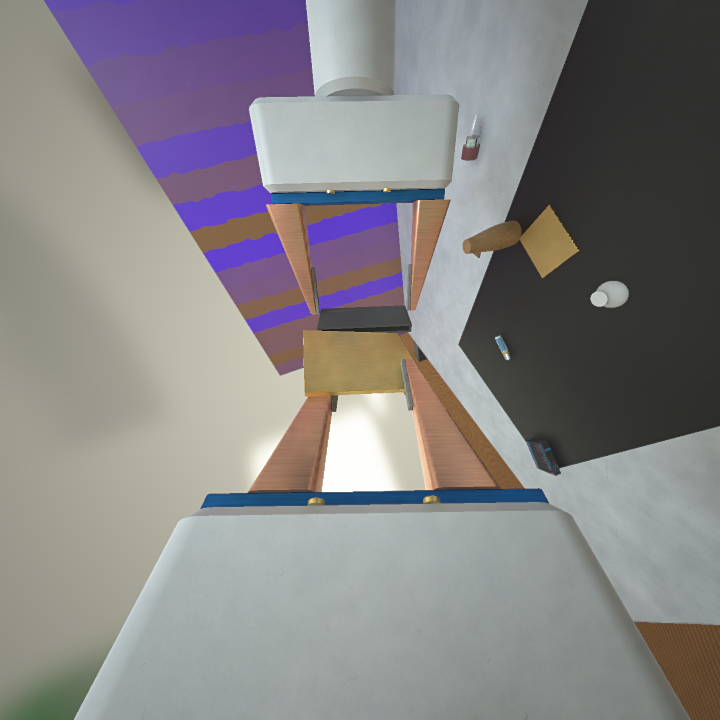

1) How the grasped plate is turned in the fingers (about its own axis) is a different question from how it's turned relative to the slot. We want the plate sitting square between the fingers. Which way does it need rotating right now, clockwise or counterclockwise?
It needs rotating counterclockwise, by 11°.

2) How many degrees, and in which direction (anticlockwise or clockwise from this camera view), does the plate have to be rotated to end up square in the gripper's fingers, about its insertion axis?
11°, anticlockwise

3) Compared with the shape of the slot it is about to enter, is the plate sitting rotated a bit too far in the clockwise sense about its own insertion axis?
Yes

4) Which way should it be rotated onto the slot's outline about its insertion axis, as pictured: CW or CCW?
CCW

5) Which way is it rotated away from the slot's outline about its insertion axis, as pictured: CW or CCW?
CW

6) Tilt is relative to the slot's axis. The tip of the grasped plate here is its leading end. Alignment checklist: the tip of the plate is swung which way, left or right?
left

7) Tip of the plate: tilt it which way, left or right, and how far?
10° to the right

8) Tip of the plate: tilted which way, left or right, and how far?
10° to the left

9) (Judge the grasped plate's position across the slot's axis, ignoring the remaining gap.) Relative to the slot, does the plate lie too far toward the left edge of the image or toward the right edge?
It lies too far toward the left edge.

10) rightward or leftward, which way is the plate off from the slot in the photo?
leftward

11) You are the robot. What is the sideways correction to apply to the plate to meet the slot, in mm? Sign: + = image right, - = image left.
+8.7 mm

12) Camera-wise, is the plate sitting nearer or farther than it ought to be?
nearer
